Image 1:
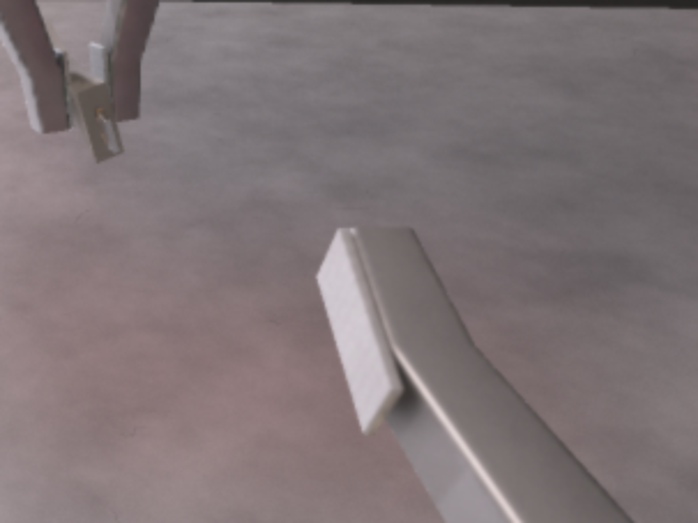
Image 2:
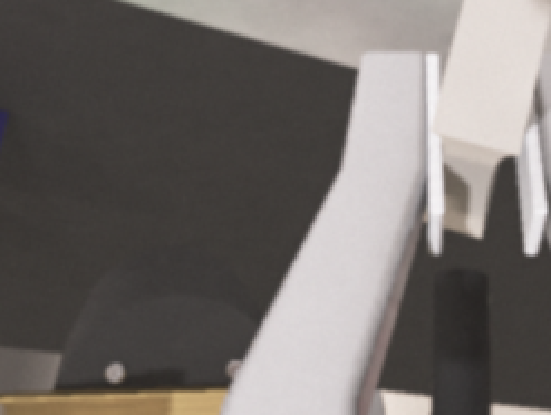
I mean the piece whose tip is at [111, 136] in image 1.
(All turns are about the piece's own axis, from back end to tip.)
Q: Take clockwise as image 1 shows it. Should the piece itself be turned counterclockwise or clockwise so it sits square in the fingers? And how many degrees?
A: clockwise, 15°
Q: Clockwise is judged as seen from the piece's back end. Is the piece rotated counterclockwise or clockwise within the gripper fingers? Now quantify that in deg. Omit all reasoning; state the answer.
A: clockwise, 15°
